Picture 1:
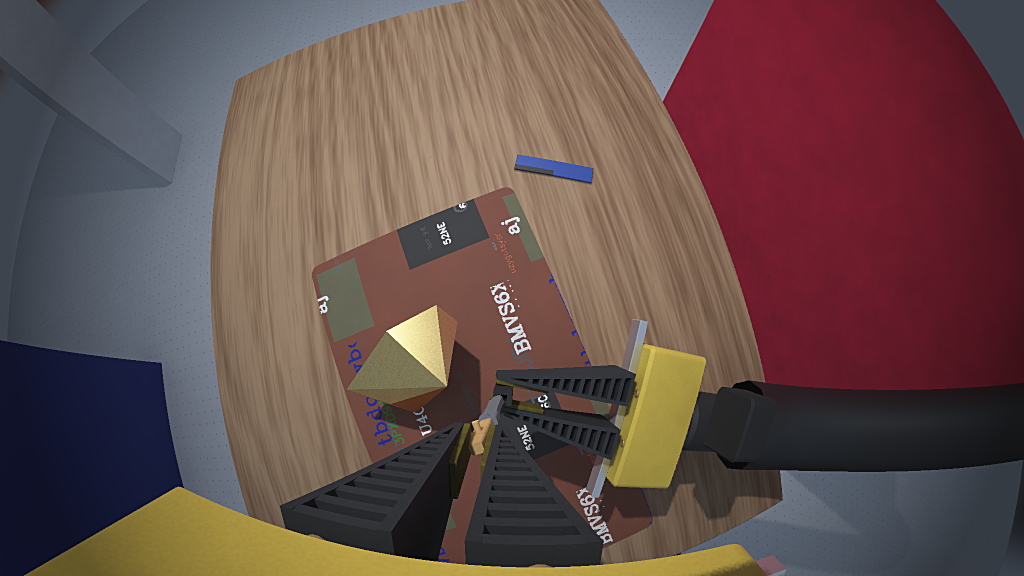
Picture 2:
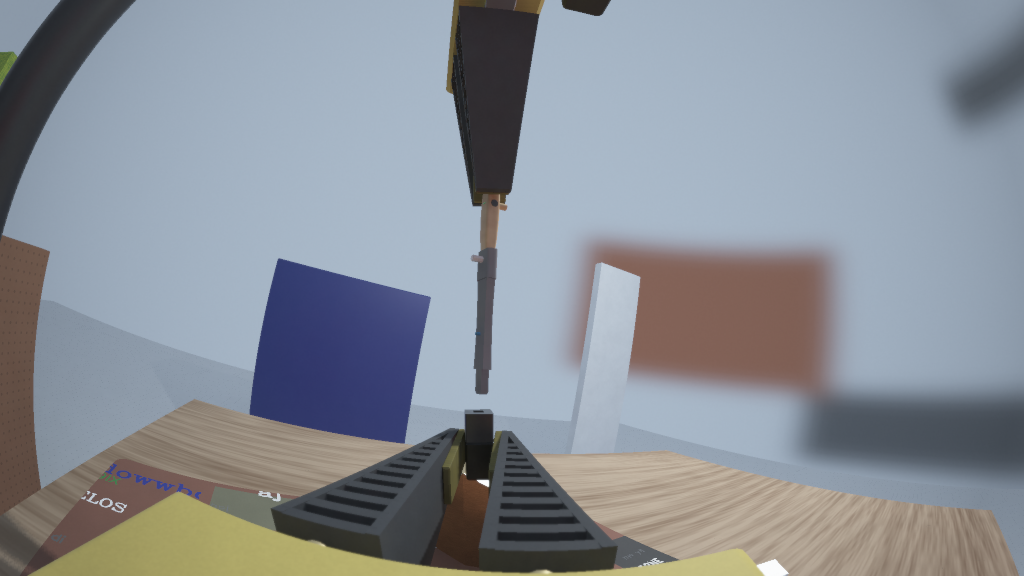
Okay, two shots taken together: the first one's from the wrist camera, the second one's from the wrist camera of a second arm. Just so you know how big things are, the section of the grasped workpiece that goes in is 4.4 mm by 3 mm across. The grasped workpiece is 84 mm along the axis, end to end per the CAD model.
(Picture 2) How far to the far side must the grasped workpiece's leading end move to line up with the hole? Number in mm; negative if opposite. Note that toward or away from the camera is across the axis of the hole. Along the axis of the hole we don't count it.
-2.3

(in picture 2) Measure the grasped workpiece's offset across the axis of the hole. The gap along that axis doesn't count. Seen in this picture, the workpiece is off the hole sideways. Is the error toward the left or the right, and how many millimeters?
Toward the right, 1.1 mm

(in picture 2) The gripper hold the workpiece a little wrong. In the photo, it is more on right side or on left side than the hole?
Right side

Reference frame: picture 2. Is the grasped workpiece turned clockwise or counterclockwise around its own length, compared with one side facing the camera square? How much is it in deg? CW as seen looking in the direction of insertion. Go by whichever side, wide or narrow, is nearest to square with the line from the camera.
Hard to tell from this view: somewhere between 11 degrees counterclockwise and 49 degrees counterclockwise. A closer look or another angle would help.

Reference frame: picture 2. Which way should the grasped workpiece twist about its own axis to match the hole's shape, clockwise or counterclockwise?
clockwise

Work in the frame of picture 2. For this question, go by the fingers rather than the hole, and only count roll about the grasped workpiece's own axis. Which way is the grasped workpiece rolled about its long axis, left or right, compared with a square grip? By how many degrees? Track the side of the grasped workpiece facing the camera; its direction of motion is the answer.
Can't tell exactly from this view: probably between 6 degrees right and 37 degrees right. I'd look again from closer, or from another side.

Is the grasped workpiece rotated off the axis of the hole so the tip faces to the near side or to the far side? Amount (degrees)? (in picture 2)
near side, 1 degree

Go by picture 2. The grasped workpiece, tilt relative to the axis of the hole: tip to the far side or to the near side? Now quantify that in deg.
near side, 1 degree

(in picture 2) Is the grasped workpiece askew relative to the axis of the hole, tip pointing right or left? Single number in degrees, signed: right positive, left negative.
-2

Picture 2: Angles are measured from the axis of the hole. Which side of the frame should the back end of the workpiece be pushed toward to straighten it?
Left

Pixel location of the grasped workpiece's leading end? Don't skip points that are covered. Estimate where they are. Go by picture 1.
[498, 397]

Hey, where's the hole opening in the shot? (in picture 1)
[502, 397]

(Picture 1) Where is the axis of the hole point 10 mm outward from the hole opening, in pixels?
[501, 402]

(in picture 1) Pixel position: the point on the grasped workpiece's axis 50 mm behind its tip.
[487, 422]

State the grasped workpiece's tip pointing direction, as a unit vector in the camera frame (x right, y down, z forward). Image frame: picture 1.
[0.04, 0.07, 1.00]

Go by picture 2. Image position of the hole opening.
[478, 411]

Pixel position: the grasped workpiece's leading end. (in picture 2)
[481, 394]

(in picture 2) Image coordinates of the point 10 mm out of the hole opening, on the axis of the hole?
[478, 383]

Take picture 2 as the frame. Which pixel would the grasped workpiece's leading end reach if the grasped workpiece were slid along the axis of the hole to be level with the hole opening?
[481, 410]

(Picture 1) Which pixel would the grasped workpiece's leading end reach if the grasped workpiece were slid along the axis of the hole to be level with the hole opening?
[498, 395]

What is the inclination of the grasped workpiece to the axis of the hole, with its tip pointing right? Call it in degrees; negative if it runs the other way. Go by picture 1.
1
